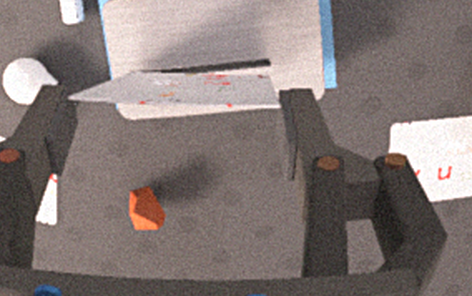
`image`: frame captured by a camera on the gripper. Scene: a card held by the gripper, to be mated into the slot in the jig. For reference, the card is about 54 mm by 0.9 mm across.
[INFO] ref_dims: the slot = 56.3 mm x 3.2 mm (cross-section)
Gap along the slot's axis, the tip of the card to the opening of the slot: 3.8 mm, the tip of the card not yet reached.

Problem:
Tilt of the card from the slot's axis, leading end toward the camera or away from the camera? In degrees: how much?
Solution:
Away, 15°

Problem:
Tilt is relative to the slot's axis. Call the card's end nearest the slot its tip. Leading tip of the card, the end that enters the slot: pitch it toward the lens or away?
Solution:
Toward the lens

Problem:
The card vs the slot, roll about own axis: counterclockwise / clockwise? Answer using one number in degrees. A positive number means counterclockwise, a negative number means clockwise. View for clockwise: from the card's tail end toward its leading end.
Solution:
-7

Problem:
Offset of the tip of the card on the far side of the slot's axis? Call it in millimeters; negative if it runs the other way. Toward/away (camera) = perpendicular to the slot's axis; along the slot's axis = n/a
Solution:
0.7

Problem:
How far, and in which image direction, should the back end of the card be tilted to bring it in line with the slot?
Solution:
4° to the right

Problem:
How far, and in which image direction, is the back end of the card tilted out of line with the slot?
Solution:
4° to the left
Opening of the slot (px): (200, 70)
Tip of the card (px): (200, 75)
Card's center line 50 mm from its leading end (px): (187, 88)
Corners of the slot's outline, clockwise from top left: (130, 72), (270, 59), (271, 66), (132, 79)
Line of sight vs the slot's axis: 21°
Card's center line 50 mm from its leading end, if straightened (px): (192, 130)
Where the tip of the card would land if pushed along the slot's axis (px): (200, 71)
